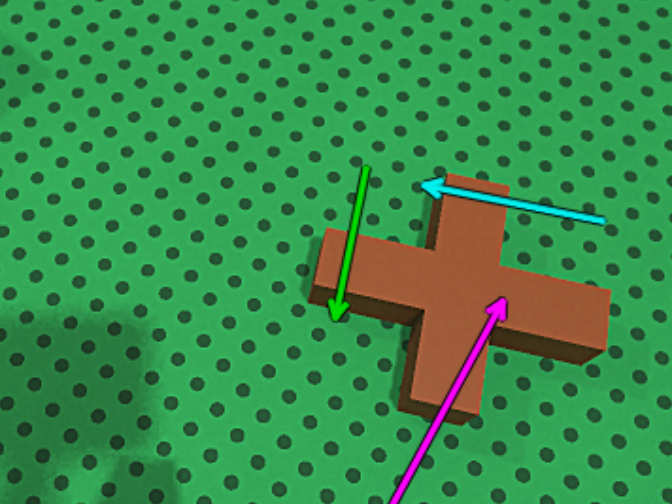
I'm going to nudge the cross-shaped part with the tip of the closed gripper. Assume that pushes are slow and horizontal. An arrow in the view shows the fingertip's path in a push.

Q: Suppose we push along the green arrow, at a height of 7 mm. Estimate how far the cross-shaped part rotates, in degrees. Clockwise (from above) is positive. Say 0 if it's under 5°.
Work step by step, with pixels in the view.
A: The push goes from (366, 168) to (335, 317).
In the view, it goes mostly down.
The center of mass is at (454, 296).
The push's line passes left of the center of mass.
Pushing down, left of the center of mass, turns it counterclockwise.
Answer: -45
